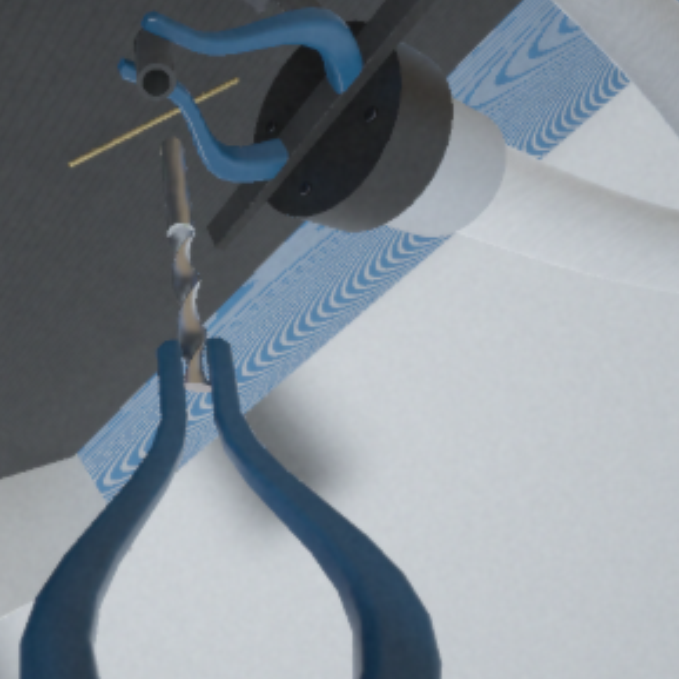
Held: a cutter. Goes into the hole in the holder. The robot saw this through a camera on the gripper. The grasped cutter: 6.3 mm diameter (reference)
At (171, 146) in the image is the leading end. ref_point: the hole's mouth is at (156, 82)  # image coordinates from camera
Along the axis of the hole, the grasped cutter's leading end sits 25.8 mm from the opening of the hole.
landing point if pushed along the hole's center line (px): (165, 95)
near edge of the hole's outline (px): (154, 68)

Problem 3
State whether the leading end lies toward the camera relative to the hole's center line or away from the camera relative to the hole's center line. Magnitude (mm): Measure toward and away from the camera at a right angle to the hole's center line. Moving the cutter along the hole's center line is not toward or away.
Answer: away, 4.4 mm

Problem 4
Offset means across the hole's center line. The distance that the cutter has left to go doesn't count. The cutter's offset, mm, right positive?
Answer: 2.0 mm

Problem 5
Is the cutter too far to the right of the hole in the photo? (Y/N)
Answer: Y

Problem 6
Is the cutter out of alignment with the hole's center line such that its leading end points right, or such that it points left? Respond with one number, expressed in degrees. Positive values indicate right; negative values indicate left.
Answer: 0
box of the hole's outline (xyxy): [142, 68, 170, 96]
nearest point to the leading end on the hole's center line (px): (162, 133)
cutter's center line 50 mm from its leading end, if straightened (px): (187, 278)
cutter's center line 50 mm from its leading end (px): (186, 278)
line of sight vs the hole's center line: 28°
